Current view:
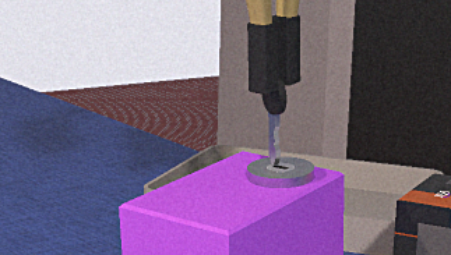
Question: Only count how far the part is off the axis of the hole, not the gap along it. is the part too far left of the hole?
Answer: yes
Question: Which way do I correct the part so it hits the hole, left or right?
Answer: right
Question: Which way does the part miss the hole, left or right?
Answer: left
